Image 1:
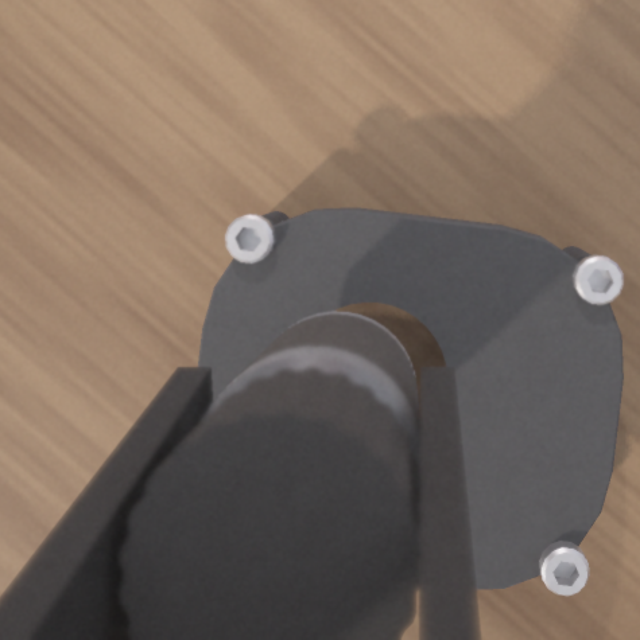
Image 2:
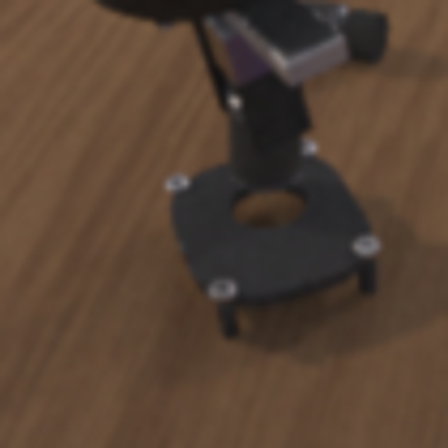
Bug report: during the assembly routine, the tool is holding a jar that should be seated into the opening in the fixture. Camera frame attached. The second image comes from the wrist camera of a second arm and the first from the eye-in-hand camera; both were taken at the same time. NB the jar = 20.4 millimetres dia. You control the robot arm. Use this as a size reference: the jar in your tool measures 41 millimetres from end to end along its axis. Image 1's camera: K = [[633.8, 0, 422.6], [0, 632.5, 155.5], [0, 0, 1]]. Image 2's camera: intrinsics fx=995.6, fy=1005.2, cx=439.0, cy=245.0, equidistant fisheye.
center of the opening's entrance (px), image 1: (369,380)
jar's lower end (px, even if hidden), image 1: (337,389)
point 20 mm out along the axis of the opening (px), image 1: (353,445)
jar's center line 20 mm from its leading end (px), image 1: (316,445)
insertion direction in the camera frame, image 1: [0.00, 0.01, 1.00]
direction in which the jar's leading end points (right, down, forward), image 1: [-0.03, 0.09, 1.00]
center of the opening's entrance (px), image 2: (268,203)
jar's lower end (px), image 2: (264,177)
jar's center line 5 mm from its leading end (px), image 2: (265,162)
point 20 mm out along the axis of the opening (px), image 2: (262,145)
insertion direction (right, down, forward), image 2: [-0.02, 0.75, 0.66]
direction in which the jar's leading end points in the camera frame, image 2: [-0.11, 0.76, 0.64]
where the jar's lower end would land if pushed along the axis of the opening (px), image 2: (266,195)
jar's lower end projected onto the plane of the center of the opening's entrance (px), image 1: (343,372)
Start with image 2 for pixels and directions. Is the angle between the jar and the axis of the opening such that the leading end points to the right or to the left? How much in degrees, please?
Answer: 5° left
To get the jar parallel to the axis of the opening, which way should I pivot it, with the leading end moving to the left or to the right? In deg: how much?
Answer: 5° right
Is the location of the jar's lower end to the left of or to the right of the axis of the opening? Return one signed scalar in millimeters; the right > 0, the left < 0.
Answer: -0.2
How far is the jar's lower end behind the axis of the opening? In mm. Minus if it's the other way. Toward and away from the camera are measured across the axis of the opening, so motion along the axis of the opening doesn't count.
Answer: +3.7
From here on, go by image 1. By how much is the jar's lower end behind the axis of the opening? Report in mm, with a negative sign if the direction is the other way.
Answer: -0.1
